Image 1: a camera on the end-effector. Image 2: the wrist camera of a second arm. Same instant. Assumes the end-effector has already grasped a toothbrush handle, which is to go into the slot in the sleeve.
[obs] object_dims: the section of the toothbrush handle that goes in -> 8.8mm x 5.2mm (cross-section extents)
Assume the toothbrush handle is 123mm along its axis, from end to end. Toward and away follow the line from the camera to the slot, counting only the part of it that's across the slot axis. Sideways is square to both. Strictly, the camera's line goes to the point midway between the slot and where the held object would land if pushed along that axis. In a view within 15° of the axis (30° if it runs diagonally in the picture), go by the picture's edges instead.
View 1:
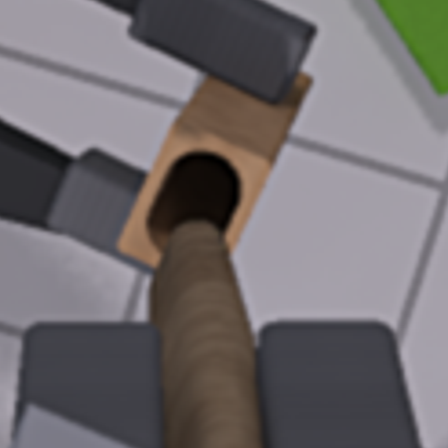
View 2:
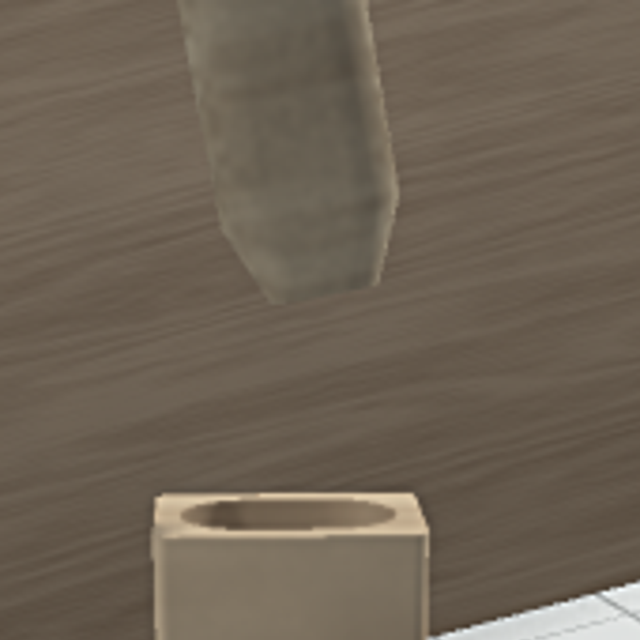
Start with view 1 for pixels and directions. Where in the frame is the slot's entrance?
(194, 206)
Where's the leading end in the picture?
(187, 264)
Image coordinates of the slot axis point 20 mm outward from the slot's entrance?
(159, 266)
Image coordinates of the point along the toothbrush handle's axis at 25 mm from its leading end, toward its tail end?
(193, 312)
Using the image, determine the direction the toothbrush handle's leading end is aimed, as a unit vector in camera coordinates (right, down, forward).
[-0.02, -0.18, 0.98]
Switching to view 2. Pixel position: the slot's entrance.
(288, 514)
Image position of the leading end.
(325, 295)
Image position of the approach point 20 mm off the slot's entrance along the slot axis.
(286, 91)
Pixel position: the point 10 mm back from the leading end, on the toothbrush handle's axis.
(286, 83)
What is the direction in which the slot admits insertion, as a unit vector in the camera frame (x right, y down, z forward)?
[0.01, 0.93, 0.37]
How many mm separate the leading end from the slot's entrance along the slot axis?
10 mm
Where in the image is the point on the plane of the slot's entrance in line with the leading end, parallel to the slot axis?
(324, 505)
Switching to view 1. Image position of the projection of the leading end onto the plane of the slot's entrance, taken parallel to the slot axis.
(203, 234)
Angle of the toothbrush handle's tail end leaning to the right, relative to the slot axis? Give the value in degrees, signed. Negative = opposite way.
+5
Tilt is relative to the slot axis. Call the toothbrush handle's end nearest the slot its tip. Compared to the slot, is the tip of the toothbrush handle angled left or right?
Left.
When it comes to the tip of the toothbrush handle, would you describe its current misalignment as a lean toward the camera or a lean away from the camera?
Away
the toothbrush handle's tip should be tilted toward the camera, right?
yes
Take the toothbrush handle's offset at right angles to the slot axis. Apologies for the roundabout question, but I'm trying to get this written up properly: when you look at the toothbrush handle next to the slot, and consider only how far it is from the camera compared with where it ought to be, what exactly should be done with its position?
Move it closer to the camera
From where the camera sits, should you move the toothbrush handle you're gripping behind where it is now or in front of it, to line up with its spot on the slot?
In front
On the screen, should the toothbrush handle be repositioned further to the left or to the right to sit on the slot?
It should be repositioned further to the left.
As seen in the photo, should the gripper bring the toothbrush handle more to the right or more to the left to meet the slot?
It should bring it more to the left.
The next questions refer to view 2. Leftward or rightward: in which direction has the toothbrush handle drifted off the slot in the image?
Rightward
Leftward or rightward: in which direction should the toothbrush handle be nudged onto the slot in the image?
Leftward
